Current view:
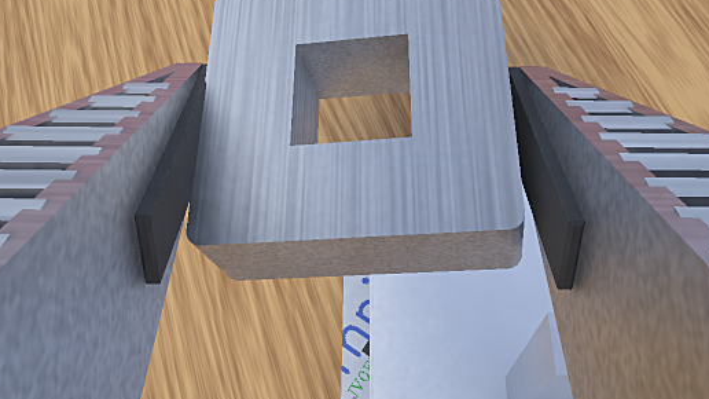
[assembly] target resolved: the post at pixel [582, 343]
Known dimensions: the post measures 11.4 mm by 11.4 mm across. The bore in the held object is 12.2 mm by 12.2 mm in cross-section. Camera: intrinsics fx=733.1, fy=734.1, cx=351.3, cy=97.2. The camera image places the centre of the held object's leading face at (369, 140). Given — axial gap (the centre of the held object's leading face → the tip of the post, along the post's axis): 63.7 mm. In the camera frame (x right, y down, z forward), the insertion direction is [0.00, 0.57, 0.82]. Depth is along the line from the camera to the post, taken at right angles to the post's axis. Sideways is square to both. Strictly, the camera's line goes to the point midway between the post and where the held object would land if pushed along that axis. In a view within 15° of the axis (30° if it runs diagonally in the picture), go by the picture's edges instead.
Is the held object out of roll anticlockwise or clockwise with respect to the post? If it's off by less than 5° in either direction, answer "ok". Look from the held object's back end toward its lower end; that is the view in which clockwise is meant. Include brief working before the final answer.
Across its lower end, its midline runs from (237, 150) to (508, 130)
Matched to the post, that would run from (237, 150) to (508, 130)
So it's rolled about 0°
Answer: ok

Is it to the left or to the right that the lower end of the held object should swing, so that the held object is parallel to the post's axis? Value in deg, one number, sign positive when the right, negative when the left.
-7

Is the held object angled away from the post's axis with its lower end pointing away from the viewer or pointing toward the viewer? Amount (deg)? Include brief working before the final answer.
Lower end at (369, 140)
10 mm back along its center line: (354, 98)
If it were straight, that would be at (370, 91)
The difference has a component of 12.0 px toward the viewer
At about 8.16 px/mm, that's 12.0 / 8.16 = 1.5 mm
Its back end leans asin(1.5 / 10) = 9° that way, so its lower end points away from the viewer
Answer: away, 9°

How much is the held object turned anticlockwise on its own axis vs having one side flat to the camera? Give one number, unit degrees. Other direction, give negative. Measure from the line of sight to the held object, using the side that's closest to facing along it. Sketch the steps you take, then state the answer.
Across its lower end, its midline runs from (237, 150) to (508, 130)
Square to the camera, that would run from (239, 185) to (498, 95)
So it's rolled about 17° clockwise
Answer: -17

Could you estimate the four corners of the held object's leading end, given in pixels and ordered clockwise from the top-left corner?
(248, 40), (495, 16), (523, 268), (224, 282)

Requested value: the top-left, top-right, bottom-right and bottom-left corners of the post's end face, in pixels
(547, 312), (608, 313), (619, 376), (556, 375)

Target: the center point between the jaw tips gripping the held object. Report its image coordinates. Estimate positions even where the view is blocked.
(360, 92)

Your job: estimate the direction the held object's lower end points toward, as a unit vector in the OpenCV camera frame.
[0.18, 0.50, 0.85]

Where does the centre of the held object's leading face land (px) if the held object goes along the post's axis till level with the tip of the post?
(363, 316)
